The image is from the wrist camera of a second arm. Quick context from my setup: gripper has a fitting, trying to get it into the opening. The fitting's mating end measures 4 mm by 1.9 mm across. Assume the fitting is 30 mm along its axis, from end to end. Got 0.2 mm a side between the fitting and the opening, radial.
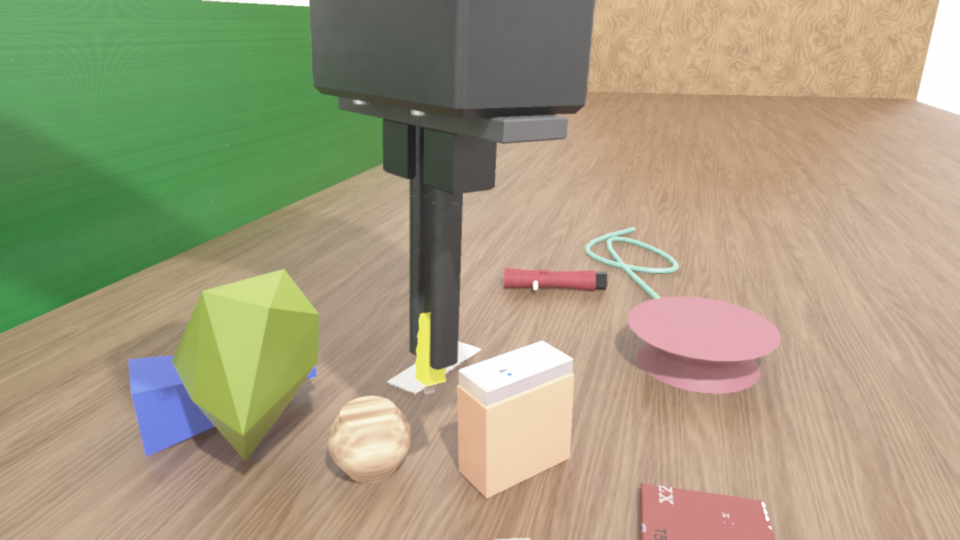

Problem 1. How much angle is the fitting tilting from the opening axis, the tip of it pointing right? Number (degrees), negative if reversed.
-6
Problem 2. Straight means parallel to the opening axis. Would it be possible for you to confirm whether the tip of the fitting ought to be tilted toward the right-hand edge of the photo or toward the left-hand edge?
It ought to be tilted toward the right-hand edge.
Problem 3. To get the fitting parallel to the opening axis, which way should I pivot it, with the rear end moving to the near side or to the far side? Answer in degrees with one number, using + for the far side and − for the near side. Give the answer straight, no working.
-5
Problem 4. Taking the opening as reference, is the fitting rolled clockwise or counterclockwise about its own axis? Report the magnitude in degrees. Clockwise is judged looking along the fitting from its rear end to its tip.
Unclear from this view: probably between 22° clockwise and 20° counterclockwise. I'd look again from closer, or from another side.
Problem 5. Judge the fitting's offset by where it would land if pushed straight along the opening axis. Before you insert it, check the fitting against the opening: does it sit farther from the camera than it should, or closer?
Closer
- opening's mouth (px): (503, 370)
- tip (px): (428, 392)
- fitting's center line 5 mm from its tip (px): (429, 379)
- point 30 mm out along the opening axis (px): (503, 300)
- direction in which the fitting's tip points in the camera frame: [-0.10, 0.96, 0.26]
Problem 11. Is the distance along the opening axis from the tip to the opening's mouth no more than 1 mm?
yes
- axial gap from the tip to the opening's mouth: 0.9 mm
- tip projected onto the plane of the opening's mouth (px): (428, 394)
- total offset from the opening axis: 32.5 mm
